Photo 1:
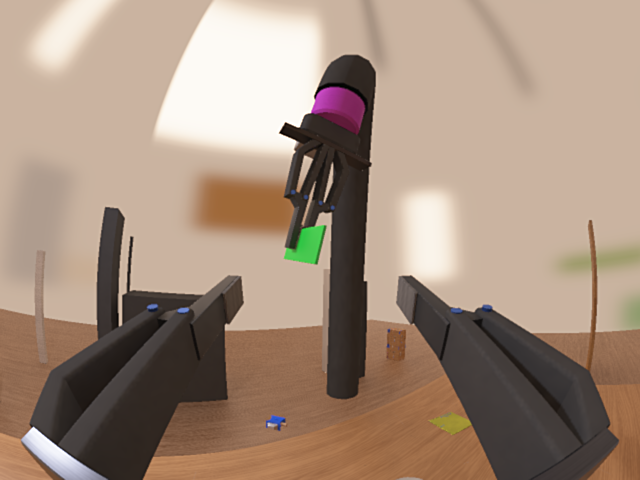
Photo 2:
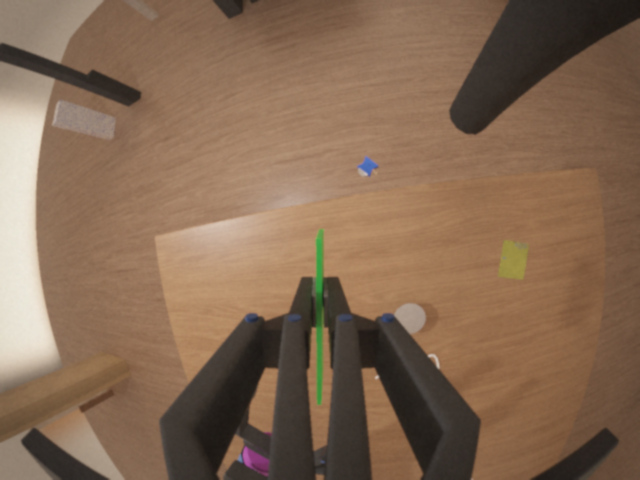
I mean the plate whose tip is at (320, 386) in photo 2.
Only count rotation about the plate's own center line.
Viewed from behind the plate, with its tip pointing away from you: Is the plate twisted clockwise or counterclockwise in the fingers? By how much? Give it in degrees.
2.3 deg clockwise
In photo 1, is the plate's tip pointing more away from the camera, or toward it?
Toward
